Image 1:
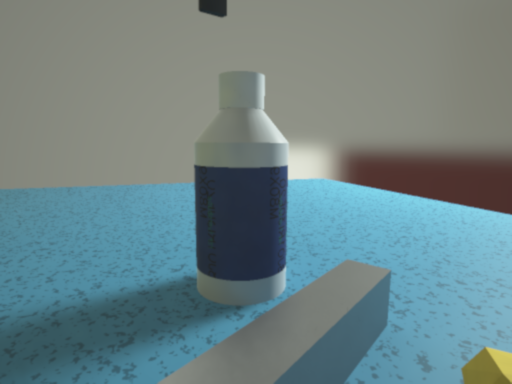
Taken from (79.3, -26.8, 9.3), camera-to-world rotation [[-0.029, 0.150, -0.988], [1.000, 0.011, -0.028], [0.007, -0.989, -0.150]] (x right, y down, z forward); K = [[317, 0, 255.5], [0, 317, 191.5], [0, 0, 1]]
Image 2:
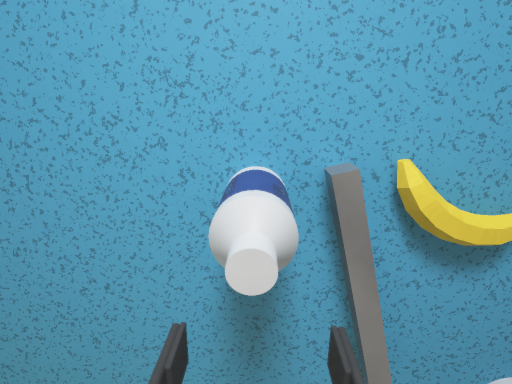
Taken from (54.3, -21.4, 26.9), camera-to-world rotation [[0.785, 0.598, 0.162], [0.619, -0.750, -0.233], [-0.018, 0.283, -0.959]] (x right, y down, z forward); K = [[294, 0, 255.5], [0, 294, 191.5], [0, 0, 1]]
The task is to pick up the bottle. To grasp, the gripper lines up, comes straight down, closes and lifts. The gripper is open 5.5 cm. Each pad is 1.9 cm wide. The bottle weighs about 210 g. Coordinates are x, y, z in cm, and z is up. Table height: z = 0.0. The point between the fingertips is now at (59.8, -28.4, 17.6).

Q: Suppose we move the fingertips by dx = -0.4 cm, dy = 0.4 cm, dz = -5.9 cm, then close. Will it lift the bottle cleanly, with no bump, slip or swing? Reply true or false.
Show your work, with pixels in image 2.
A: Open fingertips: (210, 254) and (305, 256)
Their height above the table: 11.7 cm
Way in: clear.
The fingers overlap it by 1.7 cm from their tips.
Width at the pads: 2.7 cm
Once gripped, the pads press on it head-on.
Weight: about 210 g
Center of mass: (254, 217), 0.1 cm horizontally from the middle of where it's gripped
The pads can hold that.
Answer: true

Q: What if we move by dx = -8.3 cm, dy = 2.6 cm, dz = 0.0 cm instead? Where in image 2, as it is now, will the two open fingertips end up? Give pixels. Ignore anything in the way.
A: (23, 158) and (191, 160)
